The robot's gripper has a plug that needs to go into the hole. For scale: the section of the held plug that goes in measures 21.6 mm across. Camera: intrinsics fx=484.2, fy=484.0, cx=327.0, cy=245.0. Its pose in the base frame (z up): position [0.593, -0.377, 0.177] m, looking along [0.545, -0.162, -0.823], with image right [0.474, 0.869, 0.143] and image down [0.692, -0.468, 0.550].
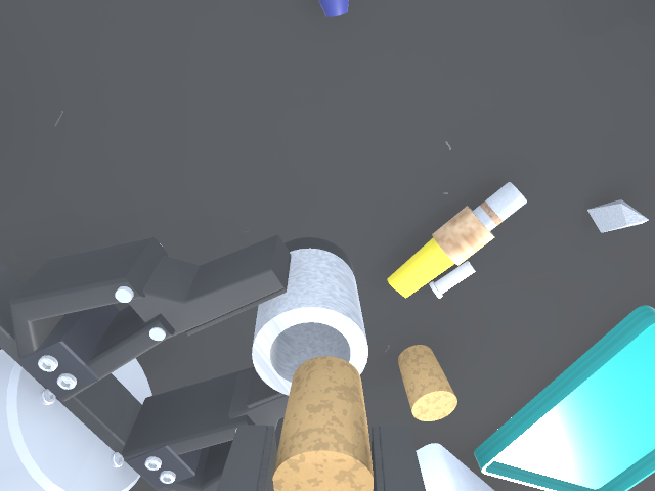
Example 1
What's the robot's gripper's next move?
Swing the plug's tail end 4 degrees right, pivoting on its leading end. Shift the plug 0.43 cm left and 0.89 cm toward the camera. Then push it straight in.

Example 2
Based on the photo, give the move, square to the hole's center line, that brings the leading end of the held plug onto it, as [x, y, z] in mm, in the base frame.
[-9.7, 0.4, -1.4]

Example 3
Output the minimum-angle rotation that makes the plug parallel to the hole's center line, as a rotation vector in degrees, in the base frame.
[-4, 2, 0]

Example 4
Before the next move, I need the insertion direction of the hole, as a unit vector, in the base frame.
[0.15, 0.03, -0.99]

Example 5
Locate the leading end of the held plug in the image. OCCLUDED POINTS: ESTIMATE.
(326, 383)

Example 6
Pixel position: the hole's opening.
(310, 355)

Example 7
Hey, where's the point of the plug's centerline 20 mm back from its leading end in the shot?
(324, 441)

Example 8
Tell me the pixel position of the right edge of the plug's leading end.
(361, 383)

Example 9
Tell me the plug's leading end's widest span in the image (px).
69 px

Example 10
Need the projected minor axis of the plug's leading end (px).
52 px

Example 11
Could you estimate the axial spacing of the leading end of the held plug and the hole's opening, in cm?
0.18 cm

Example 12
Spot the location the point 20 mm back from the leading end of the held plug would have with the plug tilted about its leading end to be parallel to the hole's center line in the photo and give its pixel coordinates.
(330, 440)

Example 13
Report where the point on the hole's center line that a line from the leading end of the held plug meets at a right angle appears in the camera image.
(310, 359)

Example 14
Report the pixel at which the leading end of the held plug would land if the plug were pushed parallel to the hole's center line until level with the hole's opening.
(326, 378)
